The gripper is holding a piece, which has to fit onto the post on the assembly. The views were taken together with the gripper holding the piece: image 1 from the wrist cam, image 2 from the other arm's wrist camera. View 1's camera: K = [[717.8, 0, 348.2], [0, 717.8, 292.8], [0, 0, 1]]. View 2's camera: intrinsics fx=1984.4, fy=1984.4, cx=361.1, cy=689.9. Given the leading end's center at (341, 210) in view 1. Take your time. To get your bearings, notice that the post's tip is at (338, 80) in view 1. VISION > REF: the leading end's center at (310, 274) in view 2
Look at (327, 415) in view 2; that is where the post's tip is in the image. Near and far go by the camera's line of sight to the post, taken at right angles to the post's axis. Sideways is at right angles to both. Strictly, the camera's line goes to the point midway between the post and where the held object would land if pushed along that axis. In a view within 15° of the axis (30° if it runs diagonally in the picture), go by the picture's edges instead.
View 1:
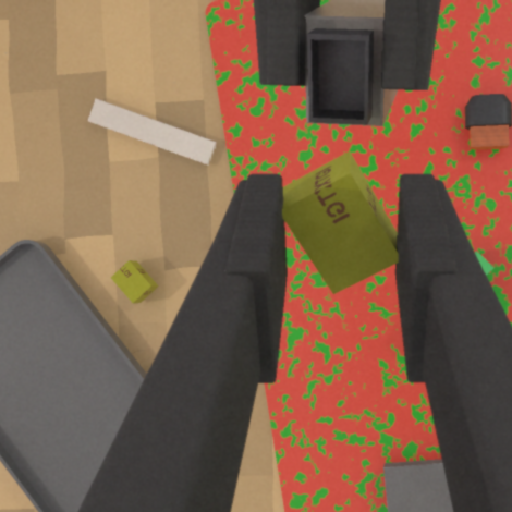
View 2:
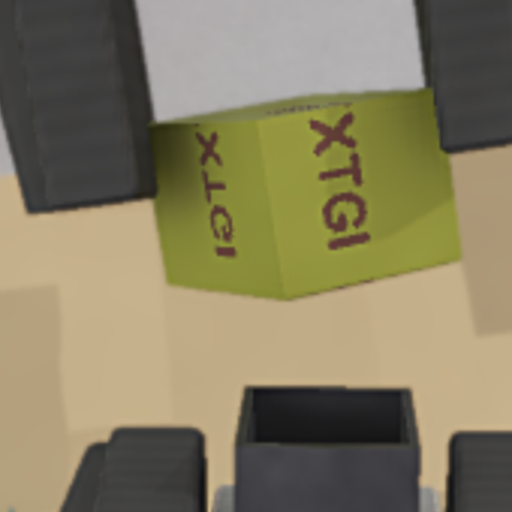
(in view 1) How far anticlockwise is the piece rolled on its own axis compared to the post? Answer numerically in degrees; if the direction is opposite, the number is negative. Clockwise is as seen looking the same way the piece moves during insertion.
30
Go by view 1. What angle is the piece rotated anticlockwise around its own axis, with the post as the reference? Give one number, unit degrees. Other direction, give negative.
30
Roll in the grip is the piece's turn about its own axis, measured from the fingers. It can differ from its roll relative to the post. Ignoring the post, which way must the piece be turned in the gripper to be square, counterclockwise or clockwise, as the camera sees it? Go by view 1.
It must be turned clockwise in the gripper.
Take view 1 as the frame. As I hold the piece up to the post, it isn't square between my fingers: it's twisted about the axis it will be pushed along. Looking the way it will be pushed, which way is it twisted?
Counterclockwise
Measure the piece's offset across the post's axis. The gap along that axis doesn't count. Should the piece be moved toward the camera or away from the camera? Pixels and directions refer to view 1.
toward the camera
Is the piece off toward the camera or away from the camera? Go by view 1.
away from the camera
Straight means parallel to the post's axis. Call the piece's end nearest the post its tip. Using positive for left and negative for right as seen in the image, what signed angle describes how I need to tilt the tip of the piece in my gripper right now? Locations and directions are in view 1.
-9°
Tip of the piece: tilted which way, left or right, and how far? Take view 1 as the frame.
9° to the left
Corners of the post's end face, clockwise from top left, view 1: (307, 33), (369, 35), (367, 125), (309, 122)
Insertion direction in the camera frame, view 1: [0.15, -0.46, 0.88]
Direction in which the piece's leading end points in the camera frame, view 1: [-0.01, -0.49, 0.87]
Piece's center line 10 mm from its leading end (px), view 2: (292, 157)
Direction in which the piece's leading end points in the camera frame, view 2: [0.14, 0.93, 0.33]
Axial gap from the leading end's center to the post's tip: 5 mm
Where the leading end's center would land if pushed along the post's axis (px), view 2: (309, 337)
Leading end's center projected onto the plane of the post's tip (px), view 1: (345, 201)
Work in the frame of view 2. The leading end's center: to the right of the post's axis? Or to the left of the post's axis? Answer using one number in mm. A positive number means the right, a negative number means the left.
-2
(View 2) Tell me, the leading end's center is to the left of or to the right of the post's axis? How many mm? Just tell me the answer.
2 mm left
